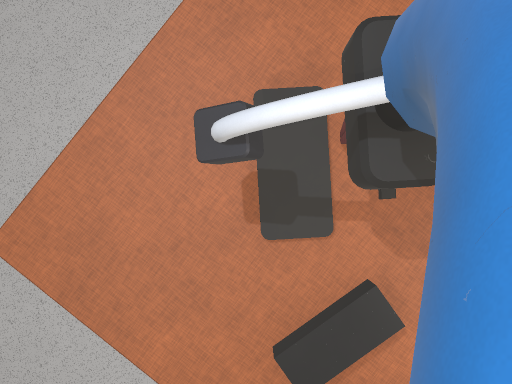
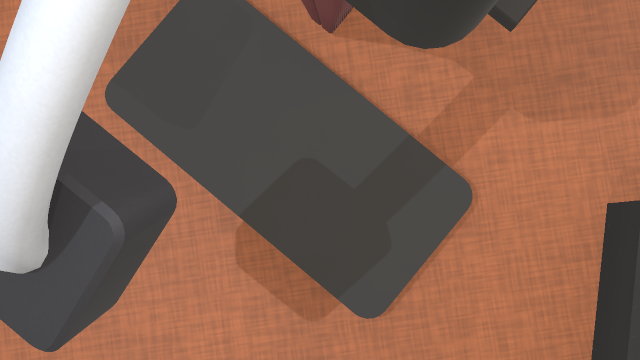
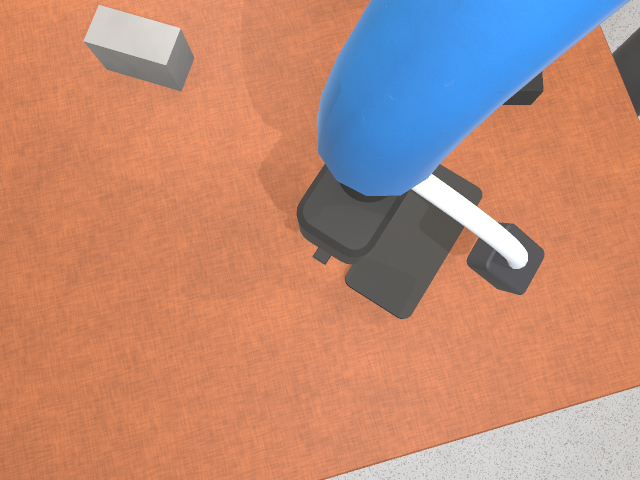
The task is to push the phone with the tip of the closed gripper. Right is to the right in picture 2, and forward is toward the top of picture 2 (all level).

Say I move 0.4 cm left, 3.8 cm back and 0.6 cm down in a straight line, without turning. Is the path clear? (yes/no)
no
